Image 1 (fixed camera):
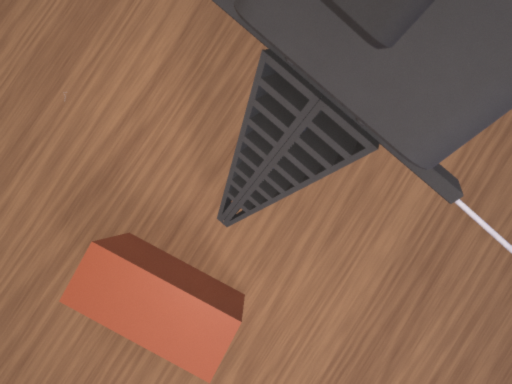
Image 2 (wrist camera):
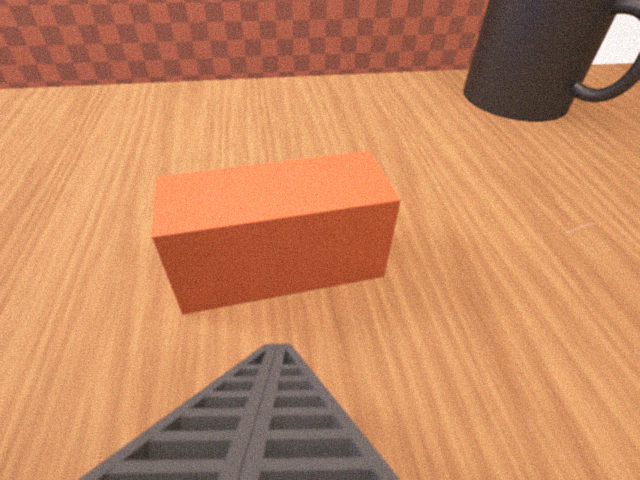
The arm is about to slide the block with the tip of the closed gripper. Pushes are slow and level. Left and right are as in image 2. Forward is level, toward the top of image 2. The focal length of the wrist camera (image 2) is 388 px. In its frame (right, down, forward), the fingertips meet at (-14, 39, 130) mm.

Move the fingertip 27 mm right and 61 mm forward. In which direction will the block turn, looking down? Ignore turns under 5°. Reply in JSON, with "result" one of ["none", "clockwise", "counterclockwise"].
{"result": "counterclockwise"}
